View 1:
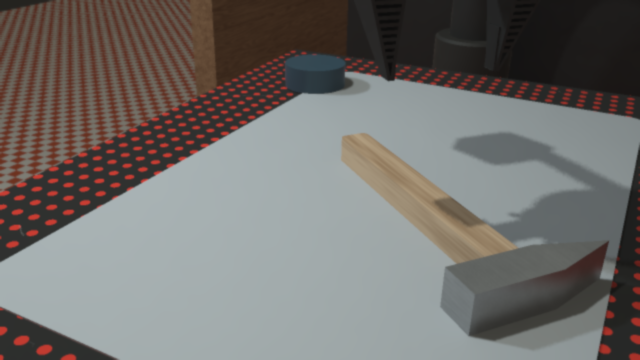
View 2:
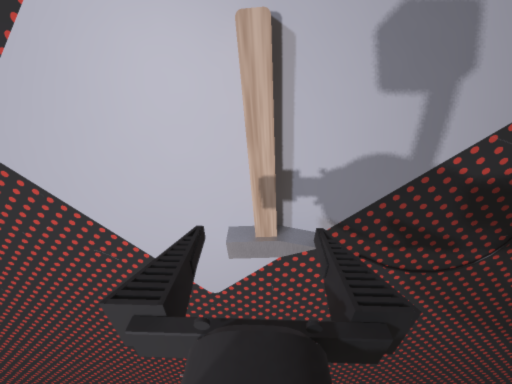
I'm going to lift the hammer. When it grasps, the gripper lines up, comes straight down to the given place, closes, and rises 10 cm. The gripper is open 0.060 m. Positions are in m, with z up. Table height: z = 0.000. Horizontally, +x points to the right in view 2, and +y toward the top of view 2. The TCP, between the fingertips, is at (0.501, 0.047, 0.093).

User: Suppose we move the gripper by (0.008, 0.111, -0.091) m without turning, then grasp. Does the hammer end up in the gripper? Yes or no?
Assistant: No
